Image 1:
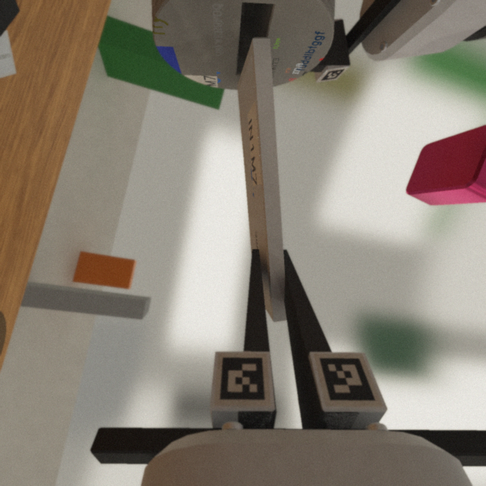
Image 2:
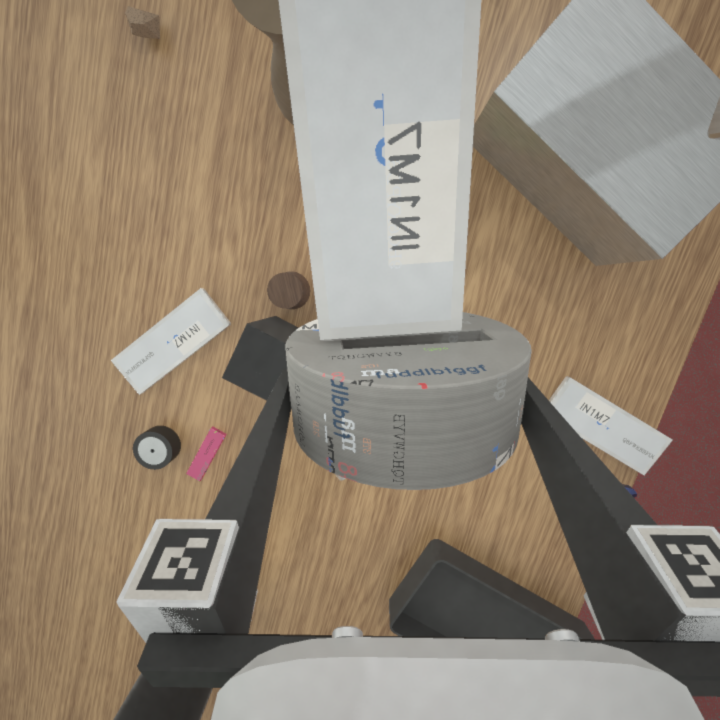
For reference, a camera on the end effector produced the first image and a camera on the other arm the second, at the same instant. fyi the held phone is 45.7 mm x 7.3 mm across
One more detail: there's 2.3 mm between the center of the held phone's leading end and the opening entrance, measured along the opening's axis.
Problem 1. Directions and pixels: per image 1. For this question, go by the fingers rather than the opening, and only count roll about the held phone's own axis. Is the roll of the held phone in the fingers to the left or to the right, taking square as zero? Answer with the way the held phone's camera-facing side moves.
Right
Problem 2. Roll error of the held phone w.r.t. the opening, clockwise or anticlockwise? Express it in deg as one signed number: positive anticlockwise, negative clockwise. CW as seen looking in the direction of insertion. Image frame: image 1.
-6
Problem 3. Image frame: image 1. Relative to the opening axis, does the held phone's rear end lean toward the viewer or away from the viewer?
Away
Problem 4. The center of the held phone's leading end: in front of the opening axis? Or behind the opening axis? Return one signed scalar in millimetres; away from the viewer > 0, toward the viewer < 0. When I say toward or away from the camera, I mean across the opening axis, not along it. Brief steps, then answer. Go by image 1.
Image 1: tip at [250, 63], opening at [251, 46]
Image 2: tip at [389, 333], opening at [416, 338]
Let g be the gap along the axis, d the offset away from image 1's camera, and s the offset to the right in image 1
s ≈ -0.3 mm
In image 1 it looks 6.7 mm out along the axis: 0.86 g + 0.5 d = 6.7
In image 2 it looks -8.8 mm across the axis (right is positive): -0.94 d + 0.34 s = -8.8
Solving: g = 2.4 mm, d = 9.3 mm
=> 9.3
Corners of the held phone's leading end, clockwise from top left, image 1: [254, 37], [266, 37], [247, 82], [239, 82]
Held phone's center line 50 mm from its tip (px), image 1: [258, 167]
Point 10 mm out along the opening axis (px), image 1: [251, 70]
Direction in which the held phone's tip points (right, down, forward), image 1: [-0.09, -0.98, -0.17]
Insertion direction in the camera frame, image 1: [0.01, -0.99, -0.11]
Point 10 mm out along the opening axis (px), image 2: [417, 309]
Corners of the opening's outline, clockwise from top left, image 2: [341, 337], [480, 328], [495, 339], [343, 348]
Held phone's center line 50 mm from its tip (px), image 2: [384, 166]
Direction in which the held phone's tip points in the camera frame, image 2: [0.07, 0.89, 0.46]
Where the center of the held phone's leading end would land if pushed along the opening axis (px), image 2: [389, 340]
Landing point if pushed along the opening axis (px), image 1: [250, 58]
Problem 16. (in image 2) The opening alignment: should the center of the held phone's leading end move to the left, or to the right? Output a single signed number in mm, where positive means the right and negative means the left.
8.9
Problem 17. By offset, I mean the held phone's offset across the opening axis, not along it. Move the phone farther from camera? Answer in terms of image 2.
Yes
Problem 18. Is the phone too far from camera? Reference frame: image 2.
No
